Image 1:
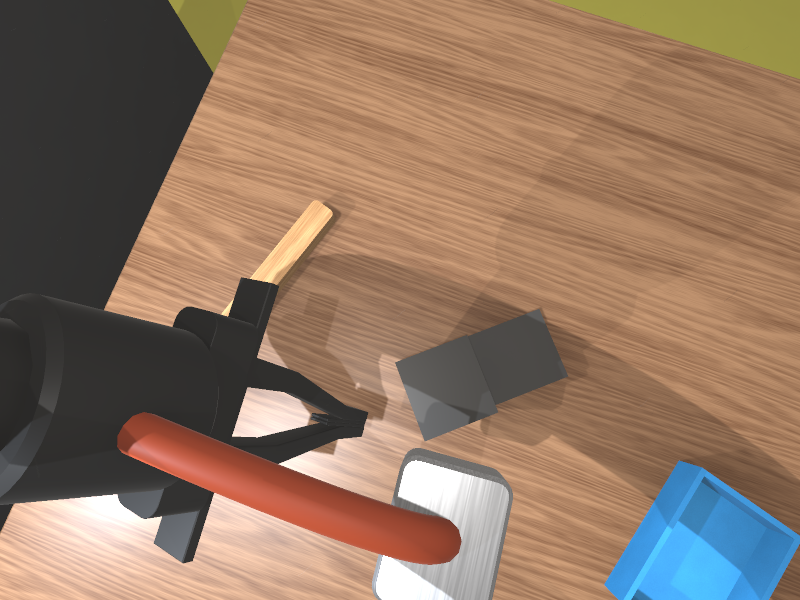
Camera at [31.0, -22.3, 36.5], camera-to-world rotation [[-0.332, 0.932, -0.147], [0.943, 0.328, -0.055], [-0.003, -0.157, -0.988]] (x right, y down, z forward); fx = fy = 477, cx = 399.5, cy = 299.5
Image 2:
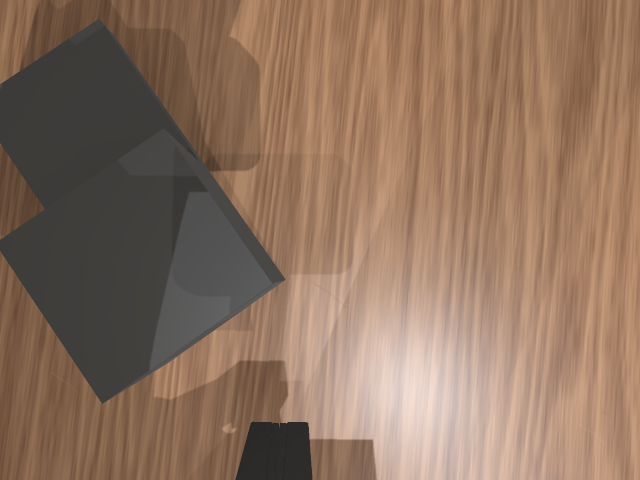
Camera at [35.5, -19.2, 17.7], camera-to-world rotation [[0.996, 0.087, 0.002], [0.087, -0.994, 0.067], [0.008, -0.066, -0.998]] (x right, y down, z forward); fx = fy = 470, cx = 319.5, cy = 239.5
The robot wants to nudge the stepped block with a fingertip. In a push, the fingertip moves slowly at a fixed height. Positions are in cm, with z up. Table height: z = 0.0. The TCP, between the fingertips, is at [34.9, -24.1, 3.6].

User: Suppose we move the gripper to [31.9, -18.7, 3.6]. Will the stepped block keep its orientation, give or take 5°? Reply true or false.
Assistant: false

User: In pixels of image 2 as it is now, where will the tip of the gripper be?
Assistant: [197, 242]

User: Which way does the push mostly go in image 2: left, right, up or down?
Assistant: up

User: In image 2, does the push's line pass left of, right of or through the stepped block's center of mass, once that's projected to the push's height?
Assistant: Right of it
